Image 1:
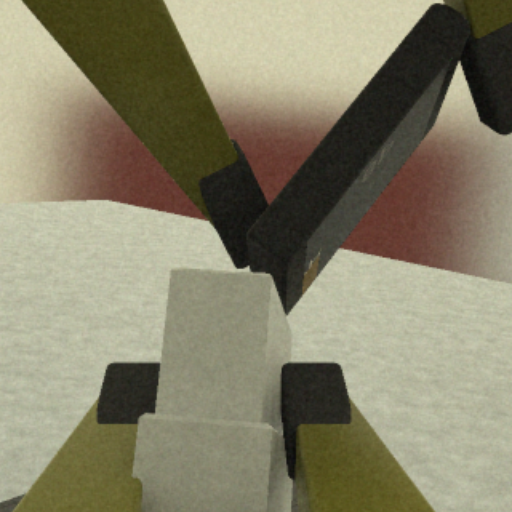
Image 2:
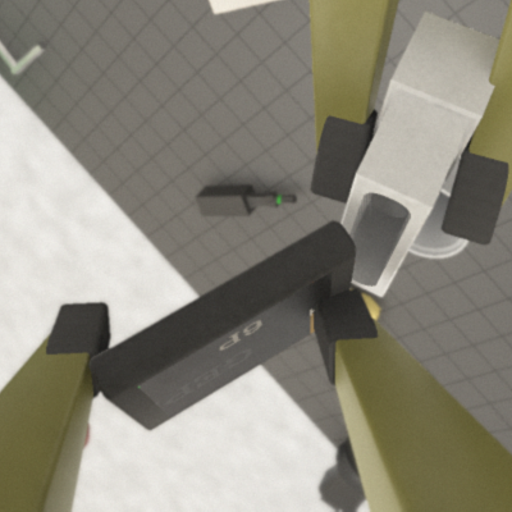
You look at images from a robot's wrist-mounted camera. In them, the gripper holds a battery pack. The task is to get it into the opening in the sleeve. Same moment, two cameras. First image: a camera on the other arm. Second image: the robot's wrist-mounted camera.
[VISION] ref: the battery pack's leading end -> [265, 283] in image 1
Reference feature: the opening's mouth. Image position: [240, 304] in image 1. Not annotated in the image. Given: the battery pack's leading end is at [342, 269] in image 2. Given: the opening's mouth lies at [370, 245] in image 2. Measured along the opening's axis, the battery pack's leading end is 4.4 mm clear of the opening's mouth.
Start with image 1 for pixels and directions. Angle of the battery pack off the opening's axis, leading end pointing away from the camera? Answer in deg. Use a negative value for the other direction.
-1
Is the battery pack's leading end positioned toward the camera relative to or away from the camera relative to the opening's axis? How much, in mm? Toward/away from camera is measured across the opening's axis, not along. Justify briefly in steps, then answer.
Image 1: leading end at [265, 283], opening at [240, 304]
Image 2: leading end at [342, 269], opening at [370, 245]
Let g be the gap along the axis, d the offset away from image 1's camera, and s the offset to the right in image 1
s ≈ 3.4 mm
In image 1 it looks 3.4 mm out along the axis: 0.98 g - 0.18 d = 3.4
In image 2 it looks 6.3 mm out along the axis: 0.92 g + 0.4 d + 0.05 s = 6.3
Solving: g = 4.4 mm, d = 5.2 mm
=> away, 5.2 mm
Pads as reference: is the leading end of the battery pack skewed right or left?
left
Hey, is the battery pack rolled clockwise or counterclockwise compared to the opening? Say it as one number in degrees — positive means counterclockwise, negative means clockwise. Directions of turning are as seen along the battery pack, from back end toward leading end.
3
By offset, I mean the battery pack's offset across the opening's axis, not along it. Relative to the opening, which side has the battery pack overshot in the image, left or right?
Right
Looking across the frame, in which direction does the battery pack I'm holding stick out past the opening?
To the right.
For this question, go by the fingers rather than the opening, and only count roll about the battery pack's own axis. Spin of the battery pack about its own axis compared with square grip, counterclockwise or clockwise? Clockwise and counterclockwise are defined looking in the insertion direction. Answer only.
counterclockwise
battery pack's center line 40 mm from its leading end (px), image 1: [416, 91]
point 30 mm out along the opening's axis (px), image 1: [257, 111]
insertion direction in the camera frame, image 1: [-0.09, 0.95, -0.31]
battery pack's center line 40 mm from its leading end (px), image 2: [147, 385]
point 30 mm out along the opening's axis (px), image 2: [298, 402]
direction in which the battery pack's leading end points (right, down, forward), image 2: [0.87, -0.46, 0.18]
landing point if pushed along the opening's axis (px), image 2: [351, 249]
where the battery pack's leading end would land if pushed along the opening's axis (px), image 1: [263, 312]
